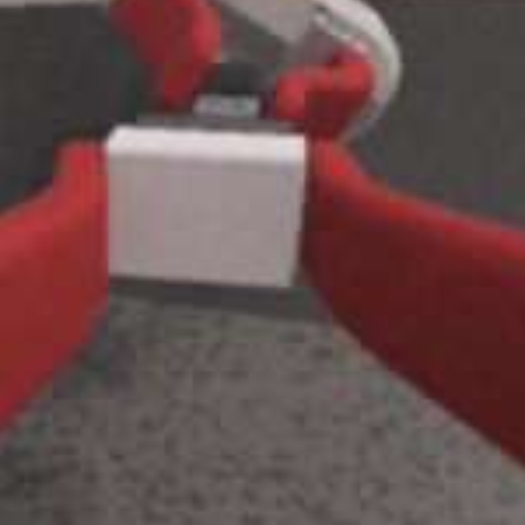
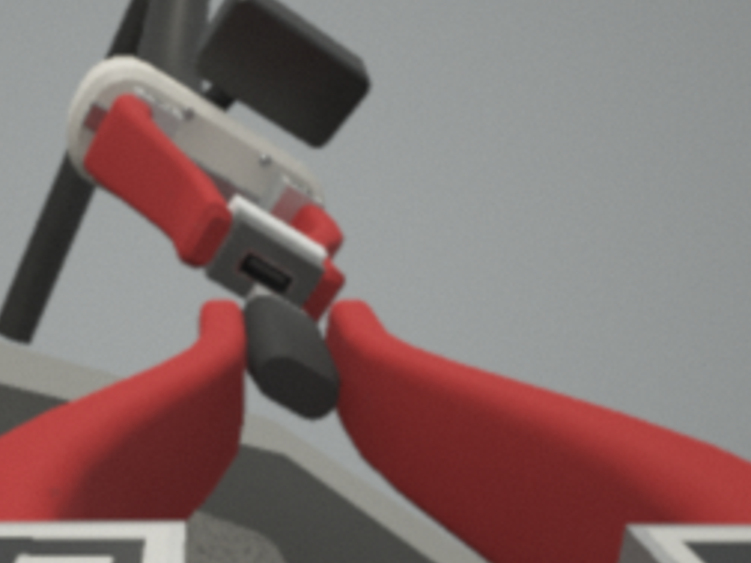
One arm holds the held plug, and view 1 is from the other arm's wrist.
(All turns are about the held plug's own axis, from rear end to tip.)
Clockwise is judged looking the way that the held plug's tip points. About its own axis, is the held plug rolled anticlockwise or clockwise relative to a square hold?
clockwise
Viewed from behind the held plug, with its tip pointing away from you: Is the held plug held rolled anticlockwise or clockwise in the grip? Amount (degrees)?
clockwise, 31 degrees
